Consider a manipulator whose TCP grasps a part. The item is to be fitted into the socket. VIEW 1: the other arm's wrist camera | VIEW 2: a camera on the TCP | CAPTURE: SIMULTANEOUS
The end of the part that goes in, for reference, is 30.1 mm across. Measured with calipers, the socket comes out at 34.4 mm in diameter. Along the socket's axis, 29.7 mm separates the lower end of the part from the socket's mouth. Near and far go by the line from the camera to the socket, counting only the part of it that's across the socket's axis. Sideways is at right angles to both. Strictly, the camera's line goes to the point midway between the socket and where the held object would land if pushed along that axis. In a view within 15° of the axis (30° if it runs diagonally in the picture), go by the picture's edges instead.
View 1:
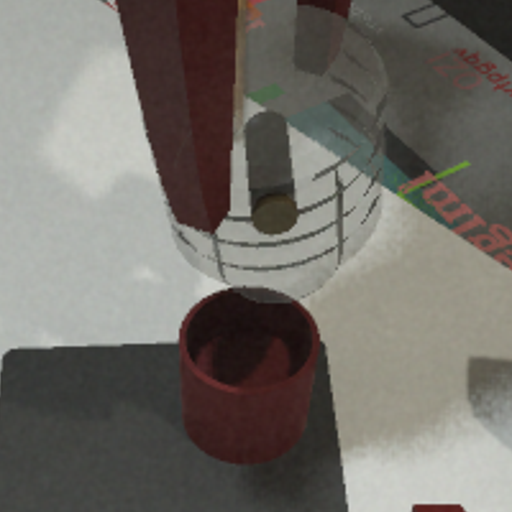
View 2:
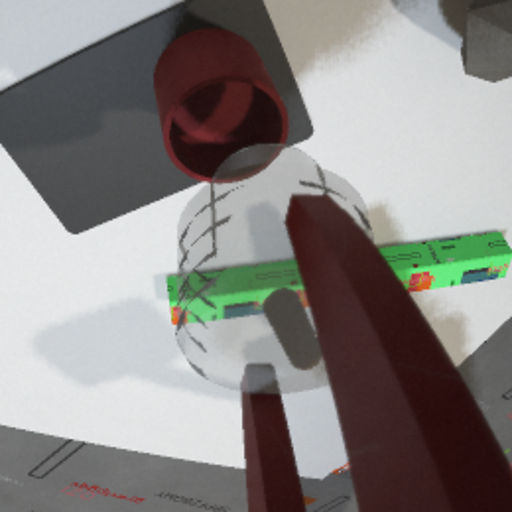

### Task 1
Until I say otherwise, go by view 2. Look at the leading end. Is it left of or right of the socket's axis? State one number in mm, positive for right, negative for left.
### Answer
6
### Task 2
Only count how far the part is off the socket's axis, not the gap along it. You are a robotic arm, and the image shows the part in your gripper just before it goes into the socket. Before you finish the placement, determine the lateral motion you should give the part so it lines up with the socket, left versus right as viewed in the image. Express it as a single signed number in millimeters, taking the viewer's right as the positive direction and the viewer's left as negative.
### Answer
-6 mm
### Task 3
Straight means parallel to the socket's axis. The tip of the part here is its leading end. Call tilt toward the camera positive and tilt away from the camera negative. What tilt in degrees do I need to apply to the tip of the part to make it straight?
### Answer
-5°
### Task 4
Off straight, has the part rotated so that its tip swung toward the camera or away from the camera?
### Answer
Toward the camera
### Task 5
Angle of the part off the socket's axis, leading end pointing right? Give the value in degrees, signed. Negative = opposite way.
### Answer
8
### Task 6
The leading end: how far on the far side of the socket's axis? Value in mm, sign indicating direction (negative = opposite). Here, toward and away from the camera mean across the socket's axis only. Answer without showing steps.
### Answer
0
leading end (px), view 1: (279, 255)
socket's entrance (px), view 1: (248, 337)
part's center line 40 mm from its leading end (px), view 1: (264, 119)
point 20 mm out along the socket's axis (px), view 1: (252, 285)
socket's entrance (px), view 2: (226, 132)
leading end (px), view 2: (267, 185)
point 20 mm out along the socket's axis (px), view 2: (239, 171)
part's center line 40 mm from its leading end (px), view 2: (282, 312)
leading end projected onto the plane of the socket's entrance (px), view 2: (245, 124)
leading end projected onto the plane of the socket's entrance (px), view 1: (271, 337)
